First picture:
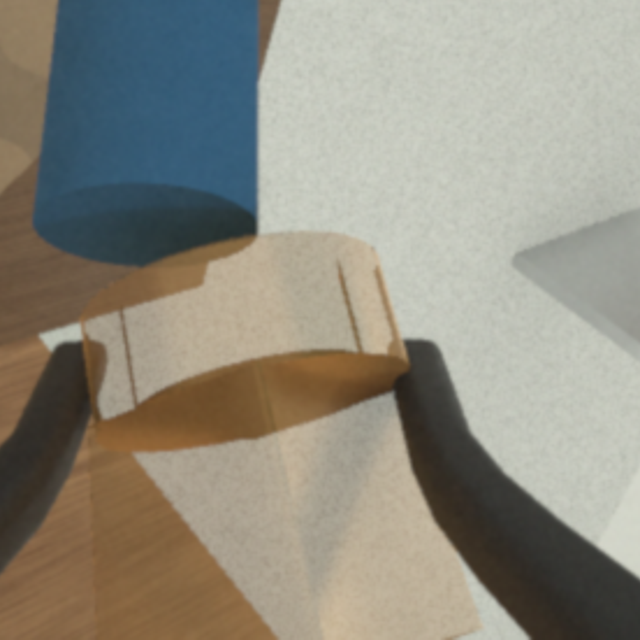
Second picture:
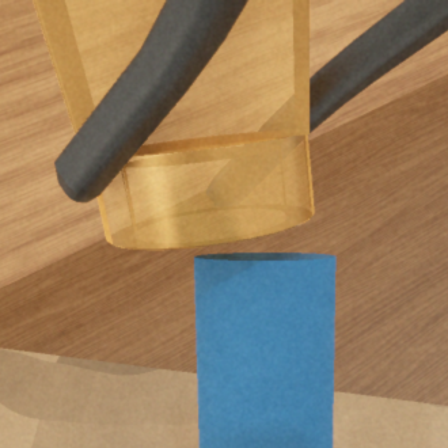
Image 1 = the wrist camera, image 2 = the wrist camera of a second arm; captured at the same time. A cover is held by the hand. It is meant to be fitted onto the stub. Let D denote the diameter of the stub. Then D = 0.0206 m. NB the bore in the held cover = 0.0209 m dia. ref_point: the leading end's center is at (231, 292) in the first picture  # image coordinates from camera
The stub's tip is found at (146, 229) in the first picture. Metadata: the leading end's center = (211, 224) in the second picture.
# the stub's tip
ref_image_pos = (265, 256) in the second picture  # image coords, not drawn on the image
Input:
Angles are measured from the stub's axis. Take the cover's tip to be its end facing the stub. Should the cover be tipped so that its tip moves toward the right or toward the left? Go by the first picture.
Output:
Its tip should move toward the right.
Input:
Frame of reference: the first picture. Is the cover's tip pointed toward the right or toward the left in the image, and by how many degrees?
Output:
Toward the left, 12.3°
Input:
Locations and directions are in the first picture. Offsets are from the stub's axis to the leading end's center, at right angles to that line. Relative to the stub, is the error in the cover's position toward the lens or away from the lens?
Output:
Away from the lens
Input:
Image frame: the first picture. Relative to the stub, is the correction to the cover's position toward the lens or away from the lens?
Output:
Toward the lens
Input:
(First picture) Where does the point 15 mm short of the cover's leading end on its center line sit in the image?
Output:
(266, 457)
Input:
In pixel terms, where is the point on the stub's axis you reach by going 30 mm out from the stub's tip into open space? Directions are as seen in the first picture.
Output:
(126, 593)
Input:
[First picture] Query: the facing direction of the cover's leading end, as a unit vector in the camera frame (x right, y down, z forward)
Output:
[-0.22, -0.86, 0.47]
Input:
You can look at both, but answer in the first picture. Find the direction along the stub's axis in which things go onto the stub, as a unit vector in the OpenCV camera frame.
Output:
[-0.01, -0.87, 0.49]
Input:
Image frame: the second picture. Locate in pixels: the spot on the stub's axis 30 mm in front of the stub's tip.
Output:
(263, 35)
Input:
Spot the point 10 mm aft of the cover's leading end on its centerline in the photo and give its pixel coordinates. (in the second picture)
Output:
(200, 148)
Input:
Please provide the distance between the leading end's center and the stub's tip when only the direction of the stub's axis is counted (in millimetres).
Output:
5
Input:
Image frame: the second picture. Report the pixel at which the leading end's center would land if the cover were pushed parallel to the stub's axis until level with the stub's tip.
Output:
(212, 258)
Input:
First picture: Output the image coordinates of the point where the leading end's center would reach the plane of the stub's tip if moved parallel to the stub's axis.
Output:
(232, 245)
